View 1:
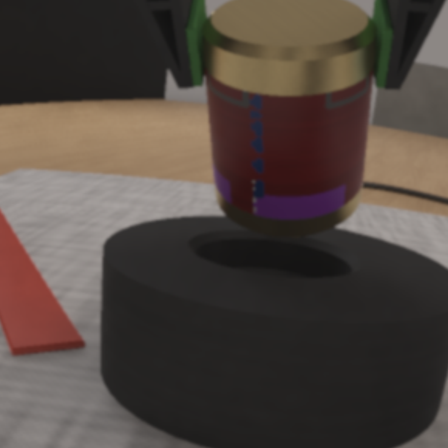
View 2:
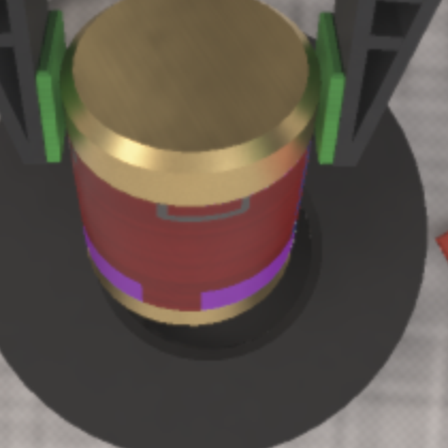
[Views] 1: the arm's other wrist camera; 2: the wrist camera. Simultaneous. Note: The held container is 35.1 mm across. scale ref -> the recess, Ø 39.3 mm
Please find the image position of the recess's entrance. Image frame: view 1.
[274, 251]

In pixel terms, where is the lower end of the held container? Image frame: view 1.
[288, 195]

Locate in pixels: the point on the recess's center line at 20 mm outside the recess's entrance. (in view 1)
[284, 171]

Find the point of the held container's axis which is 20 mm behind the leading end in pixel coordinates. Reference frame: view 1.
[288, 125]

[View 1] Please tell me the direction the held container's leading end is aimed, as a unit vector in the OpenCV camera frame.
[-0.01, 0.61, 0.79]

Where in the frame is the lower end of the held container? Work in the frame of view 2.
[189, 241]

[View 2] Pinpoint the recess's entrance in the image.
[206, 247]

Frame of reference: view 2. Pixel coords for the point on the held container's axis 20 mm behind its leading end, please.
[189, 175]

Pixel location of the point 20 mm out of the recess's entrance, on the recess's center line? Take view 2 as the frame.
[194, 241]

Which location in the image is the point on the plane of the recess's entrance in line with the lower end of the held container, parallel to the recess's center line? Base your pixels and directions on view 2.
[198, 245]

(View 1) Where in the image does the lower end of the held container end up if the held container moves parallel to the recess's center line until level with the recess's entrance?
[281, 252]

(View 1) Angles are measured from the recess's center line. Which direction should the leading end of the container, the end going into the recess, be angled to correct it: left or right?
left

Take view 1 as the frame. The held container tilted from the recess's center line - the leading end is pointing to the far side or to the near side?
far side

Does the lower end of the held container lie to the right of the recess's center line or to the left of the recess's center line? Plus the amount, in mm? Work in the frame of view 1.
right, 2 mm
